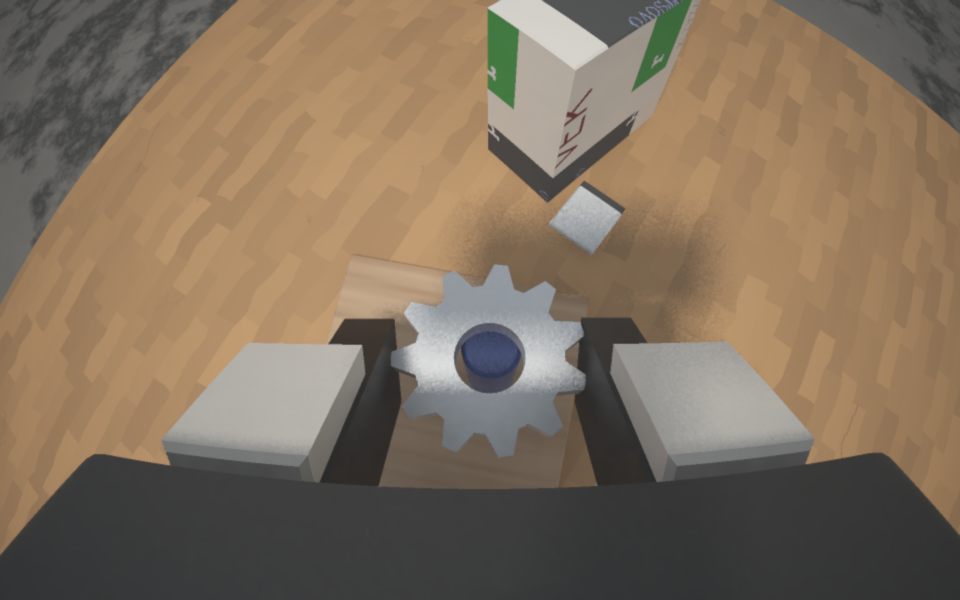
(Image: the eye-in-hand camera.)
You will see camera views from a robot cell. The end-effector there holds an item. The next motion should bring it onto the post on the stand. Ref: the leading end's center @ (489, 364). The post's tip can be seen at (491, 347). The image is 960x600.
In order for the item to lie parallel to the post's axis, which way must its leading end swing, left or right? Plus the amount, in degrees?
0°

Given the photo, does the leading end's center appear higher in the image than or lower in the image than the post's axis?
lower
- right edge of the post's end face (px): (517, 347)
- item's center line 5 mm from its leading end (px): (489, 359)
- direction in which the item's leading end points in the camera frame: [0.01, 0.30, 0.96]
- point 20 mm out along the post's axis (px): (492, 325)

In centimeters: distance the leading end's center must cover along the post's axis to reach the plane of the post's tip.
Can't tell exactly when looking along the axis: roughly 0.00 to 0.60 cm. A look from the side would settle it.
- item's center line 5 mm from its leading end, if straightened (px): (489, 359)
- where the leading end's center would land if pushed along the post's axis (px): (489, 366)
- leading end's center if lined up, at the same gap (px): (491, 344)
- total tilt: 0°
